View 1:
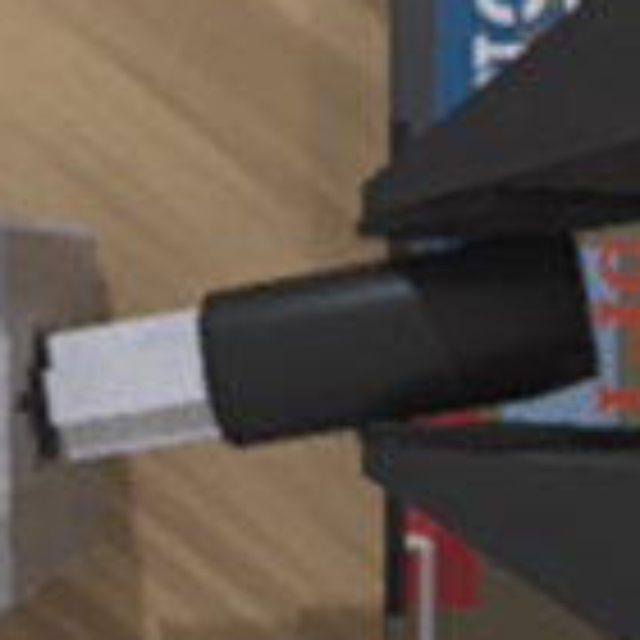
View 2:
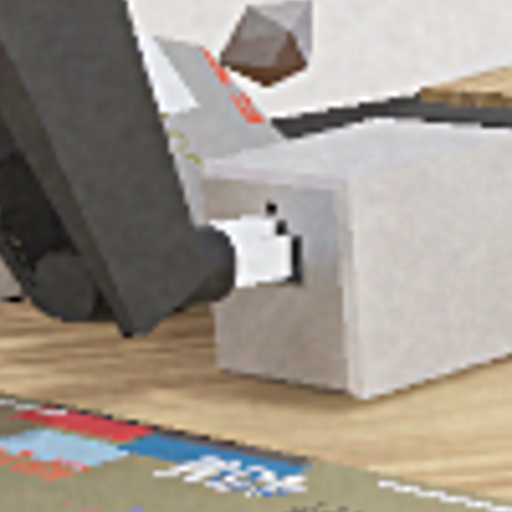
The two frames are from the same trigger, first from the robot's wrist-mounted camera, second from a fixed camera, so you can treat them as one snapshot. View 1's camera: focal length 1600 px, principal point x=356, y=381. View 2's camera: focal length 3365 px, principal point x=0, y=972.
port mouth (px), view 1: x=46, y=396
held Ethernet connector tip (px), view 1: x=69, y=397
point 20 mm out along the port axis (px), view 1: x=254, y=396
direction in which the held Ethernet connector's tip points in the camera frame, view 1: [-0.97, 0.17, 0.19]
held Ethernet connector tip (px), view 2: x=262, y=252
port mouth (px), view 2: x=275, y=259
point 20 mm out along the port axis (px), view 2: x=184, y=284
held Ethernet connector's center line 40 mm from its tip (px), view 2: x=103, y=280
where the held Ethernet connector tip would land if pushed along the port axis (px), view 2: x=275, y=248
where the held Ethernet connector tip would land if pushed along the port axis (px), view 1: x=41, y=397
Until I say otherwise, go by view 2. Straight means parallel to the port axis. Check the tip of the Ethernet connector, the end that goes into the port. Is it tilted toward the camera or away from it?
Away from it
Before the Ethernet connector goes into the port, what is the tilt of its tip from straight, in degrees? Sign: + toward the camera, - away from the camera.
-11.1°
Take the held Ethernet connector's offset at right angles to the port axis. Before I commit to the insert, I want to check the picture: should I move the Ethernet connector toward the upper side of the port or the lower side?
Move it toward the lower side in the picture.
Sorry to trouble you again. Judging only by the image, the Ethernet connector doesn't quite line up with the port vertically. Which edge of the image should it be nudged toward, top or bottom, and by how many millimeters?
Bottom, 1.6 mm
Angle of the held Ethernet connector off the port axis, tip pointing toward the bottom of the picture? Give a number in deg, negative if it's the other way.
3.4
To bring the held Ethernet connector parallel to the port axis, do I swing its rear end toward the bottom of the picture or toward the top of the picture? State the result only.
down
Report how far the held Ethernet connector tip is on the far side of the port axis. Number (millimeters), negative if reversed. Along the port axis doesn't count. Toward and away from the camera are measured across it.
-0.5
